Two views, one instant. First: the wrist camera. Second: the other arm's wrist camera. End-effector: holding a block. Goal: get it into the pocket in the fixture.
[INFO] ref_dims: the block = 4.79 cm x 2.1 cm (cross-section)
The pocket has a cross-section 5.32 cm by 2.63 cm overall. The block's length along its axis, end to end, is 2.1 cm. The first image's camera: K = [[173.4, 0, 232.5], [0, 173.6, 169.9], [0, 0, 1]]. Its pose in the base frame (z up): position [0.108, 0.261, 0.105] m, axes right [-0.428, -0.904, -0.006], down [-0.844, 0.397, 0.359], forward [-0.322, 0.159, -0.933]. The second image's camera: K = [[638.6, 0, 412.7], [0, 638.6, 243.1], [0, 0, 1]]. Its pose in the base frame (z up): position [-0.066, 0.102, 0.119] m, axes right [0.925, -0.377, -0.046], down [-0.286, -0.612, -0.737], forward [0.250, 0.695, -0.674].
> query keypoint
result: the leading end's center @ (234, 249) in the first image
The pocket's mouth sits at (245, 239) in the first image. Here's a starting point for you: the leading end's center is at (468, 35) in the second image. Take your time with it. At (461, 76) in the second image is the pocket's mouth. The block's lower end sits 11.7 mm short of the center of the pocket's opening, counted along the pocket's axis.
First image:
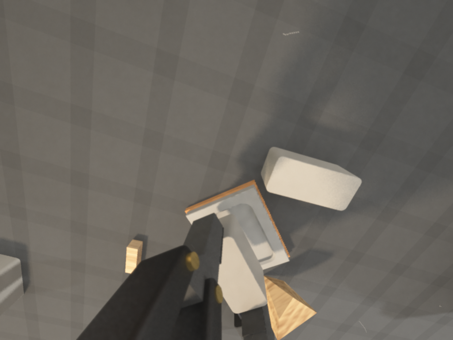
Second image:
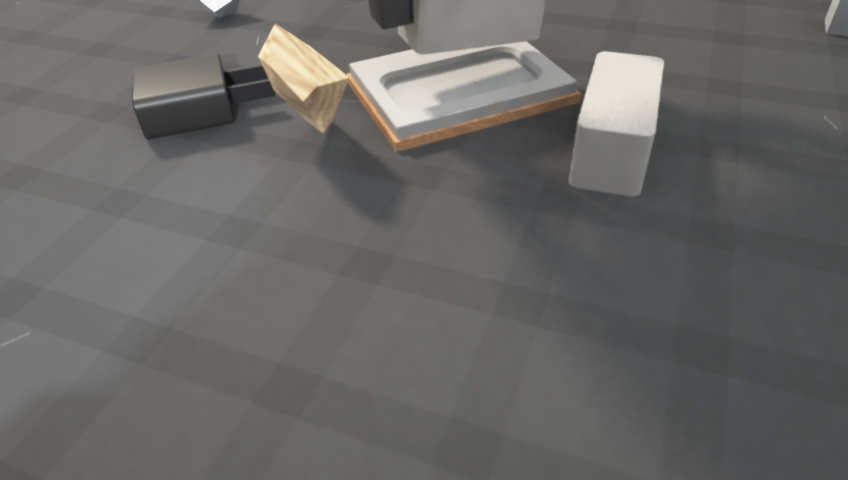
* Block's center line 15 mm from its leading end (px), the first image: (233, 268)
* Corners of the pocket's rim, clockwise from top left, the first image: (211, 217), (247, 202), (275, 258), (243, 269)
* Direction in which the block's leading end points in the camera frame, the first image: [0.04, -0.27, 0.96]
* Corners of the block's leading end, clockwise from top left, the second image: (395, 31), (513, 17), (542, 39), (418, 55)
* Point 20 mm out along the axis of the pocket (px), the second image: (461, 22)
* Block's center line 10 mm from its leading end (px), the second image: (471, 7)
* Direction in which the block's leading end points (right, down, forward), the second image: [-0.05, 0.76, 0.65]
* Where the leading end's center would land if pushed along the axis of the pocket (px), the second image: (468, 65)
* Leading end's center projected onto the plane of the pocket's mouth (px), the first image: (234, 236)

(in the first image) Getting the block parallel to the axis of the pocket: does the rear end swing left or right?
Right

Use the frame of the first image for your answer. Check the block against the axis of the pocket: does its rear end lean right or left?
Left

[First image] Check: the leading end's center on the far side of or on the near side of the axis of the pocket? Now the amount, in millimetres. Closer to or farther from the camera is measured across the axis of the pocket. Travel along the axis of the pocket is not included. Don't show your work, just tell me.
3 mm to the near side

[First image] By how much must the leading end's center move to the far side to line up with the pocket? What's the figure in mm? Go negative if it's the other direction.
+3

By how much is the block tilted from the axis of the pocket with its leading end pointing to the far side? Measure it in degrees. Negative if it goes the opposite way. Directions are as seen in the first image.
+5

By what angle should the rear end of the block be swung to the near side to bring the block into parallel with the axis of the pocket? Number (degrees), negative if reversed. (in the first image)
-5

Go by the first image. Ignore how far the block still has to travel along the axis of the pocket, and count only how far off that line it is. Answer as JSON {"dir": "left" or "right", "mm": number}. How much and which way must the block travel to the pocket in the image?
{"dir": "right", "mm": 7}

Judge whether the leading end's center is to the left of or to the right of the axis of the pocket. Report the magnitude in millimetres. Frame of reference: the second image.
3 mm right

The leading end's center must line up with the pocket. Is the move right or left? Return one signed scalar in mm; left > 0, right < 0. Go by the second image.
+3

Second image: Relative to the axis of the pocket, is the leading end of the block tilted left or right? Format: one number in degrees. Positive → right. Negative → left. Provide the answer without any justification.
-5

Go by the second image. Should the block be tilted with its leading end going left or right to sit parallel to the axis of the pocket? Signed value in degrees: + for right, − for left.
+5
